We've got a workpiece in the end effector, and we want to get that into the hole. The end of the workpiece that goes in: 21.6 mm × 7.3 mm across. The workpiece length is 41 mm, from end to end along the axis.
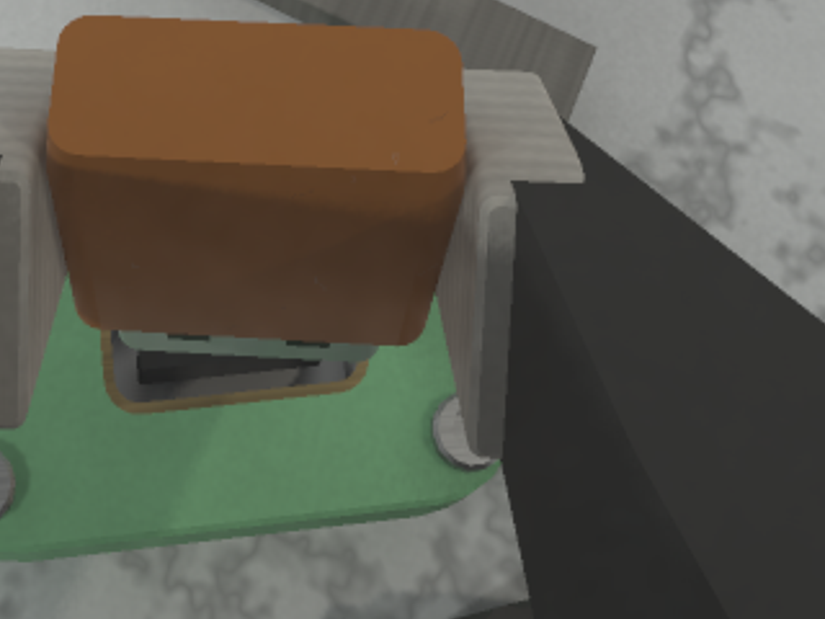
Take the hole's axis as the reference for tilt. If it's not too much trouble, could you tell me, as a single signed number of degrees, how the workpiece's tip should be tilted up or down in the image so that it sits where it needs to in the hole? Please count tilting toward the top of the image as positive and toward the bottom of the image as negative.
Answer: +7.2°
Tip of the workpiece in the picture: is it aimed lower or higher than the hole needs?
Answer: lower
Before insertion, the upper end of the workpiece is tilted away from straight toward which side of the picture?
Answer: Left
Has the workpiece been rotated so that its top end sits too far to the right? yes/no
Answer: no
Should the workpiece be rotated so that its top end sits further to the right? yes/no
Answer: yes
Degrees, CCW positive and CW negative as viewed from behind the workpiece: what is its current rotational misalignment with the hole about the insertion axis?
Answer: -9.9°
